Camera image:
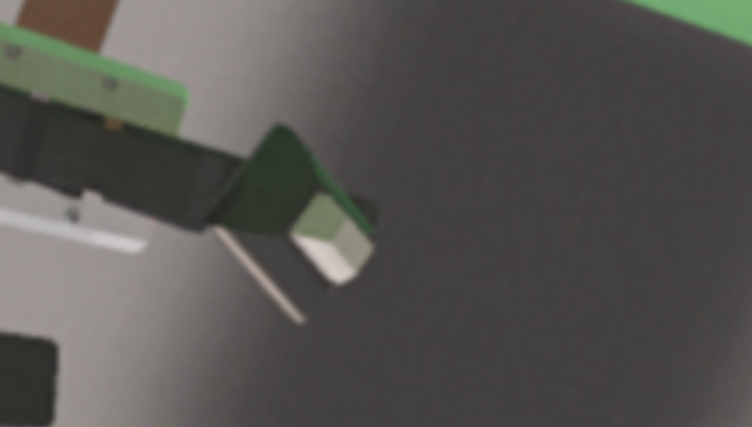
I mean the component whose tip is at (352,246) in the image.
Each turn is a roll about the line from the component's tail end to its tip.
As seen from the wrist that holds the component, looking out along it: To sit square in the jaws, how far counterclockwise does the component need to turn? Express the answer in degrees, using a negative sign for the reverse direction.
-26

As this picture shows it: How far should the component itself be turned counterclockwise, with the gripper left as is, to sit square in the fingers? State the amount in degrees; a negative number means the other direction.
26

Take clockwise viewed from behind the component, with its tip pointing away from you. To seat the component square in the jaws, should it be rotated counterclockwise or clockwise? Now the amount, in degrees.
Clockwise, 26°

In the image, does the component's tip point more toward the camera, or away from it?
Toward
